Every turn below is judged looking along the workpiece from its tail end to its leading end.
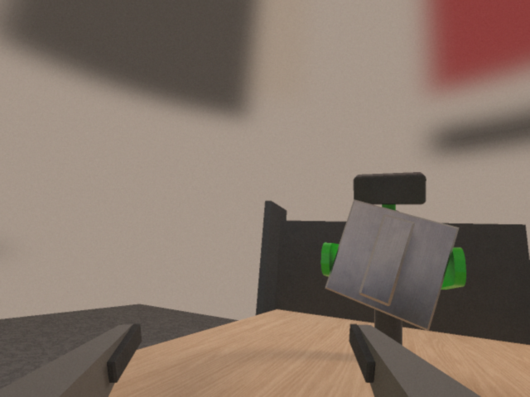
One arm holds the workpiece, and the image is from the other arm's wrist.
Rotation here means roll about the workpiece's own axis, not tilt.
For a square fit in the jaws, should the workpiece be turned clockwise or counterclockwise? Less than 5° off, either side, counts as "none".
clockwise
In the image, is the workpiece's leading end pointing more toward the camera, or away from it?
toward
